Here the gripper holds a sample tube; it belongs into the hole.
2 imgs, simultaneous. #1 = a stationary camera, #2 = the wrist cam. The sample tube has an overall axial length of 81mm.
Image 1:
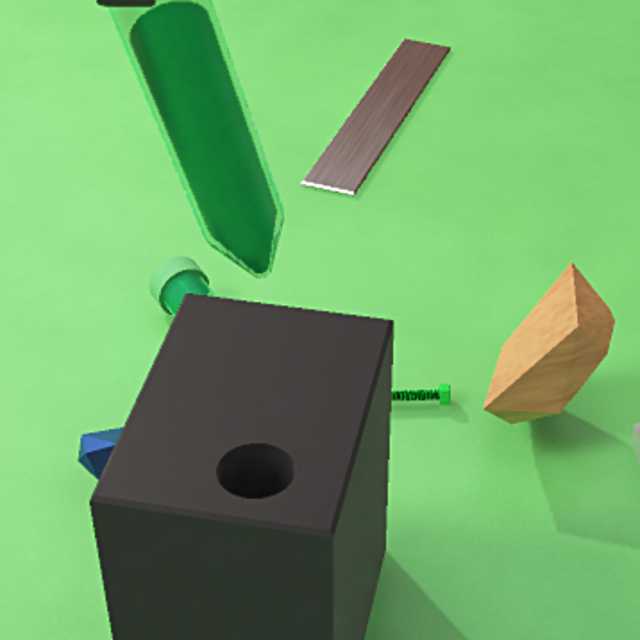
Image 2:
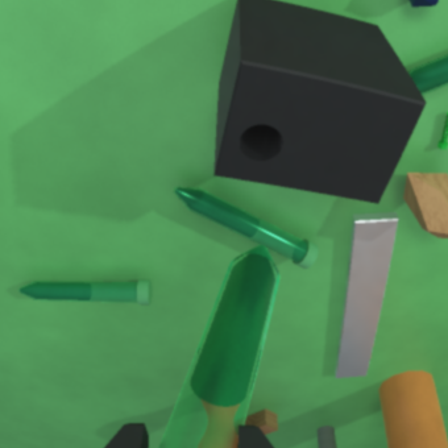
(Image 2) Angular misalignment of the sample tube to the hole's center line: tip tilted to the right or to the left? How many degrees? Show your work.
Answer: Tip at (261,249)
50 mm back along its center line: (211,409)
If it were straight, that would be at (270,444)
The difference has a component of 54.2 px to the left
At about 5.71 px/mm, that's 54.2 / 5.71 = 9.5 mm
Its back end leans asin(9.5 / 50) = 11° that way, so its tip points to the right
Answer: 11° right
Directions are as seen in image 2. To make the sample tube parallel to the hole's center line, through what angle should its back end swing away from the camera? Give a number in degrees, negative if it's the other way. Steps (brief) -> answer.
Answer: If it were straight, the sample tube would be seen about 46° from end-on
It's seen about 34° from end-on
Its back end leans 46 - 34 = 12° nearer to the camera, so its tip points further from the camera
Answer: +12
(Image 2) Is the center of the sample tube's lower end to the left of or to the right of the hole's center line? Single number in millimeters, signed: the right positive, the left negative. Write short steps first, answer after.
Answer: Tip at (261,249), hole at (261,143)
Gap along the axis ≈ 42.5 mm
Pushed straight in, it lands at (255,149)
Its miss has a component of 5.6 px to the left
Scale that way ≈ 3.31 px/mm
Offset = 5.6 / 3.31 = 1.7 mm
Answer: -1.7
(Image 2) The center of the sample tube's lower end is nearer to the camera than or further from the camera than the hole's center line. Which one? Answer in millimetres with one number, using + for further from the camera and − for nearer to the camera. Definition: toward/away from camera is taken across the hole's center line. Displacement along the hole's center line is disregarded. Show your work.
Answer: Image 2: tip at (261,249), hole at (261,143)
Image 1: tip at (262,270), hole at (255,470)
Let g be the gap along the axis, d the offset away from image 2's camera, and s the offset to the right in image 2
s ≈ -1.7 mm
In image 2 it looks 25.6 mm out along the axis: 0.56 g + 0.83 d + 0.01 s = 25.6
In image 1 it looks 29.1 mm out along the axis: 0.71 g + 0.7 s = 29.1
Solving: g = 42.7 mm, d = 2.1 mm
Answer: +2.1
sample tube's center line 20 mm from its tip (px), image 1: (225,174)
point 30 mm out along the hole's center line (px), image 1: (248,330)
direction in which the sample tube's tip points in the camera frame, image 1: [0.19, 0.56, 0.81]
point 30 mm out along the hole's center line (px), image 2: (265,208)
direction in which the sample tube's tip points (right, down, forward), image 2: [0.21, -0.52, 0.83]
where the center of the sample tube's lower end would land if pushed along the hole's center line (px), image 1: (270,476)
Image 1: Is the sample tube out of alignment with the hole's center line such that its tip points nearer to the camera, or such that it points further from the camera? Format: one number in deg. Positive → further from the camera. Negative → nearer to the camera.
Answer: +11
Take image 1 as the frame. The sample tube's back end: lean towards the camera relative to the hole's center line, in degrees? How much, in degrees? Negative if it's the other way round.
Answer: +11
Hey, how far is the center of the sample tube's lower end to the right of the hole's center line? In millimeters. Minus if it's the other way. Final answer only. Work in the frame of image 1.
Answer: +2.4
